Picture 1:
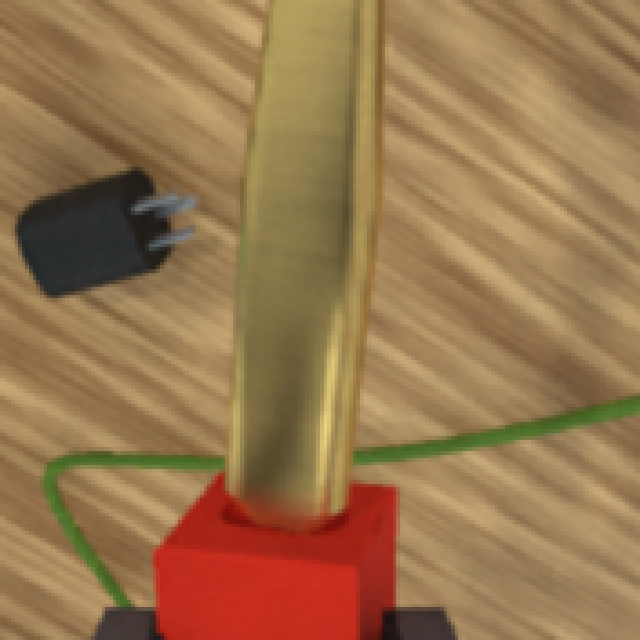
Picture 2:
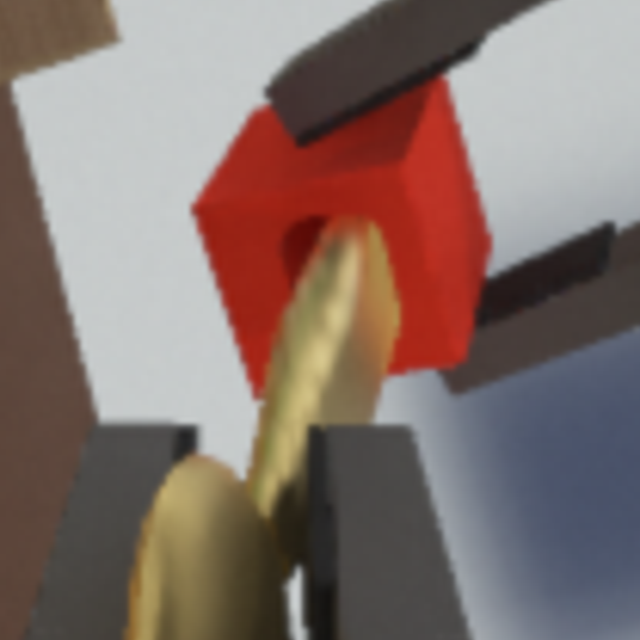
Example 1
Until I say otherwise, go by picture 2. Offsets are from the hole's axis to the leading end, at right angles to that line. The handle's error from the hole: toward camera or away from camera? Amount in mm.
Toward camera, 4.0 mm.

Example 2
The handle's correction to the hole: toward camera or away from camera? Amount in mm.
Away from camera, 4.0 mm.

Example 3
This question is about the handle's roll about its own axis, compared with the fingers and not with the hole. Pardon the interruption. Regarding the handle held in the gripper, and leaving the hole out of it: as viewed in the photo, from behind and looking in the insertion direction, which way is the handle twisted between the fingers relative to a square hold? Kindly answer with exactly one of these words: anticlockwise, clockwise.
anticlockwise

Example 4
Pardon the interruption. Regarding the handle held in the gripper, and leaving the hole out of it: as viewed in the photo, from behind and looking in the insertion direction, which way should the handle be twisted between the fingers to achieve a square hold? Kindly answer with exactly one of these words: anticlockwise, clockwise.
clockwise

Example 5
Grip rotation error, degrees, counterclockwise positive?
+16°

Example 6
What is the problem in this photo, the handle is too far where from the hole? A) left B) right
B

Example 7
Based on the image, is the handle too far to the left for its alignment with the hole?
No

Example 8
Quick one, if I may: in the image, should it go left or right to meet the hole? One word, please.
left

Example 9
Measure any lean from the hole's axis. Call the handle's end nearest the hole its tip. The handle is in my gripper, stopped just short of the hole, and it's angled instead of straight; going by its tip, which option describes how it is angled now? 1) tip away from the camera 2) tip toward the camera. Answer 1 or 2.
1

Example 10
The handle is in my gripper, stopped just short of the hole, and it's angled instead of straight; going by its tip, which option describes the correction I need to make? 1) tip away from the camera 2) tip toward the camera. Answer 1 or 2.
2

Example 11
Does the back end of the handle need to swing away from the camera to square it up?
Yes
